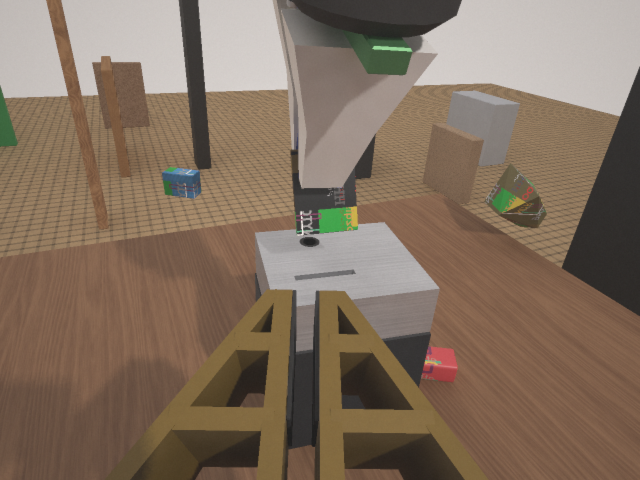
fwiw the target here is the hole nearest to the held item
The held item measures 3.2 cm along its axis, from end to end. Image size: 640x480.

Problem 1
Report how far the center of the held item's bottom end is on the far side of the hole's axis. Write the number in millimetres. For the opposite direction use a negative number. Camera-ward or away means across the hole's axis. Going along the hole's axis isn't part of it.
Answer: 1.6

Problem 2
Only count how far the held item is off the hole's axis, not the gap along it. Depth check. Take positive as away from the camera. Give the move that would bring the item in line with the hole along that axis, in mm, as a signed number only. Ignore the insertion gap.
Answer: -1.6

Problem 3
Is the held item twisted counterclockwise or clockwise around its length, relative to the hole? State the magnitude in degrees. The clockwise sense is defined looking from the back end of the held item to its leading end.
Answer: 2.0° clockwise

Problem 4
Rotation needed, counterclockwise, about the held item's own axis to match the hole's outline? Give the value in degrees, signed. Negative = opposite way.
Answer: 2.0

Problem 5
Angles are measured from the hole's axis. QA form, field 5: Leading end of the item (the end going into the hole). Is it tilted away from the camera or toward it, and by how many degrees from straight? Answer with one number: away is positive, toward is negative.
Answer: -19.7°

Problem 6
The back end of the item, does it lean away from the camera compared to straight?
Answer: Yes

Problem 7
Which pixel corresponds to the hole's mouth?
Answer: (325, 274)

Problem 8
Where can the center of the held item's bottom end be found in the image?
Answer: (327, 232)

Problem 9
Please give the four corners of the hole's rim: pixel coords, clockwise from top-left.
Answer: (293, 275), (353, 269), (356, 273), (295, 280)

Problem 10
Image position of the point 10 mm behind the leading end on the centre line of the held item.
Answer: (325, 206)

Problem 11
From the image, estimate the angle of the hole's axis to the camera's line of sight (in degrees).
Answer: 55.9

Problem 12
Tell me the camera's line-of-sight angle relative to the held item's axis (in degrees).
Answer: 81.3

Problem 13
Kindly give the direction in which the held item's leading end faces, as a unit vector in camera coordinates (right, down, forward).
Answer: [0.07, 0.98, 0.17]

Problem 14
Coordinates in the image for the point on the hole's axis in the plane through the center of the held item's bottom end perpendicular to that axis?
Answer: (328, 234)

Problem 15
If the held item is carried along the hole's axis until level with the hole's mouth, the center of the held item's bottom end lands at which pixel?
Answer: (324, 272)
